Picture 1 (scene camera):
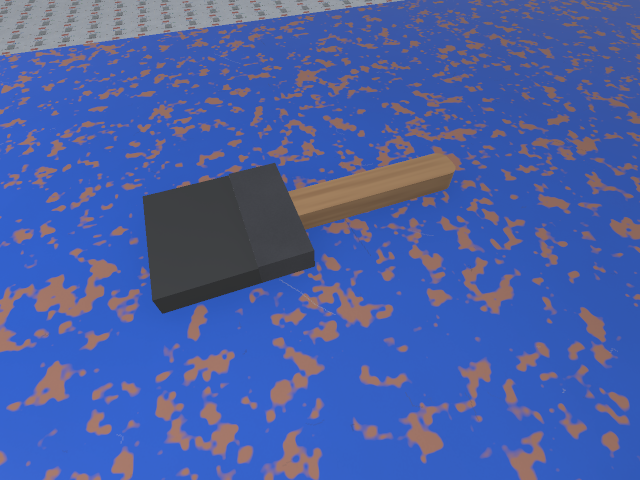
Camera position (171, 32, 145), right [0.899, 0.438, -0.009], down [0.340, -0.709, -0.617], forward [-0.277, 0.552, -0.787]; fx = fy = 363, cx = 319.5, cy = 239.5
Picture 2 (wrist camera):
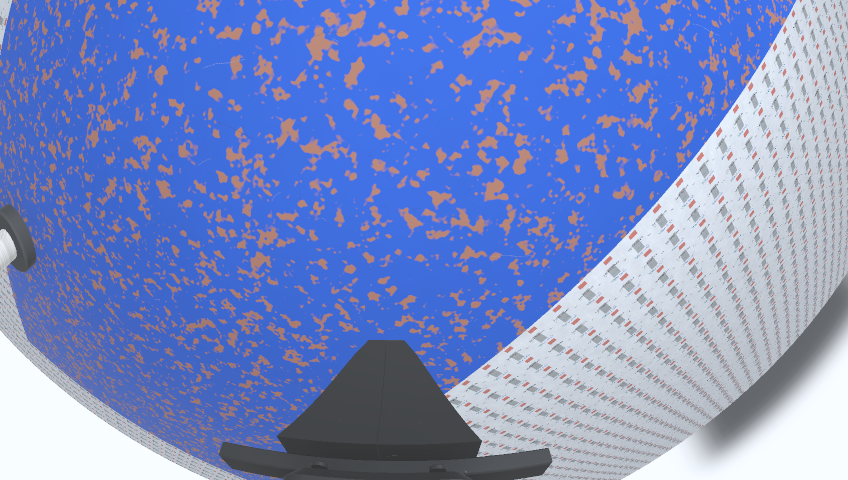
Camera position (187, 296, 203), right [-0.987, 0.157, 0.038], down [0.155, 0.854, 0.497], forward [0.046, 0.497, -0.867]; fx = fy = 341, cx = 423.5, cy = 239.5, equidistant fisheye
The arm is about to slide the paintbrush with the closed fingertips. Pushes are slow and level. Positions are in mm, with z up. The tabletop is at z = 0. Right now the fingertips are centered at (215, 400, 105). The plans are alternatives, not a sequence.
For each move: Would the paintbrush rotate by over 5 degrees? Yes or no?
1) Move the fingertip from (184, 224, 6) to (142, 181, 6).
No
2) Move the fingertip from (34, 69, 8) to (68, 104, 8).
No
